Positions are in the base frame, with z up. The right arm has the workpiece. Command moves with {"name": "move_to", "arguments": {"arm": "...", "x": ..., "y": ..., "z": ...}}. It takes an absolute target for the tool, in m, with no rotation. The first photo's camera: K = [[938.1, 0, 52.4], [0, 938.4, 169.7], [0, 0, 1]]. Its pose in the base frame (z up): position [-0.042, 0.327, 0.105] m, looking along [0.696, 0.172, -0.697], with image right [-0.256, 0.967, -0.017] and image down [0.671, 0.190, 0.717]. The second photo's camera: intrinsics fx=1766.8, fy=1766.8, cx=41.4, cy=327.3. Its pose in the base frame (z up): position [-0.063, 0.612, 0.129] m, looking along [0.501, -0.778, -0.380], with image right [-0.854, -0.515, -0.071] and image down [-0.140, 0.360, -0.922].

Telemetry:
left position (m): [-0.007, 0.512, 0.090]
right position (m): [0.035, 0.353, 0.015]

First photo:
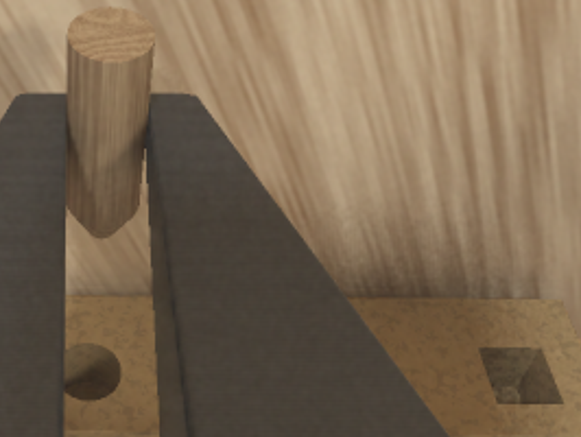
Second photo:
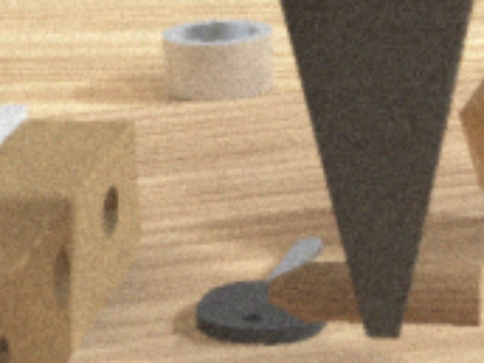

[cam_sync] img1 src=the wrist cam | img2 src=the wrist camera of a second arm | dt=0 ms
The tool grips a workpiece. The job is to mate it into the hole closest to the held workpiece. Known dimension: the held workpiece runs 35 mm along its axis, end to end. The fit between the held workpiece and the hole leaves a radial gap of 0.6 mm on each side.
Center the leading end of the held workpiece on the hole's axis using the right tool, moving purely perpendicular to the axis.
{"name": "move_to", "arguments": {"arm": "right", "x": 0.035, "y": 0.352, "z": 0.015}}

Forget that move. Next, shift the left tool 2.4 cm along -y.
{"name": "move_to", "arguments": {"arm": "left", "x": -0.007, "y": 0.488, "z": 0.090}}
